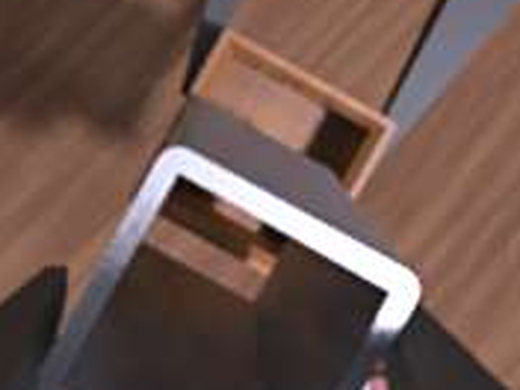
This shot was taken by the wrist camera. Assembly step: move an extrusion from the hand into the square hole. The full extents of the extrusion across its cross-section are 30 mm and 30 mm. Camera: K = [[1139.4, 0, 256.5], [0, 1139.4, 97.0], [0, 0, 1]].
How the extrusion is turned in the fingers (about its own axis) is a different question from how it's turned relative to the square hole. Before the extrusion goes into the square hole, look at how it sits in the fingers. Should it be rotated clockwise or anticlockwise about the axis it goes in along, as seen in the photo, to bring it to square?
It should be rotated anticlockwise.
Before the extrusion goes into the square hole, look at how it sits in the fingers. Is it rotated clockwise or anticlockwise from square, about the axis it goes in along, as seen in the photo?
It's rotated clockwise from square.
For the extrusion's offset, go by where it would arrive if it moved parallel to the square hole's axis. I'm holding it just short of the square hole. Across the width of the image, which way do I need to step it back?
To the right.
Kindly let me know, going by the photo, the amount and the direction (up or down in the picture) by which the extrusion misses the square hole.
Down, 6.8 mm
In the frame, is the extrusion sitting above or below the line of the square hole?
Below
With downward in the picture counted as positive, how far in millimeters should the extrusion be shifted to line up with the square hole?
-6.8 mm
